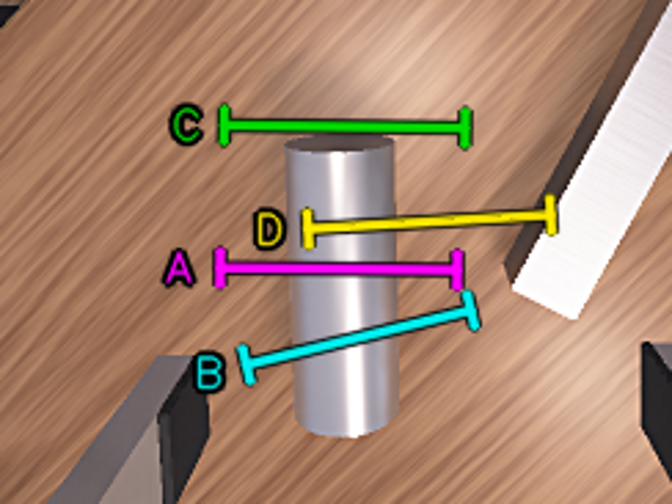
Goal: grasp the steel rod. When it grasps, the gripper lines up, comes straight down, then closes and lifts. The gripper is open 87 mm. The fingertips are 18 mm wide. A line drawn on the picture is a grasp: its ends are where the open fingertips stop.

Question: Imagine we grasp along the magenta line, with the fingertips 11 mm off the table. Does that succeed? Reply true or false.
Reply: true
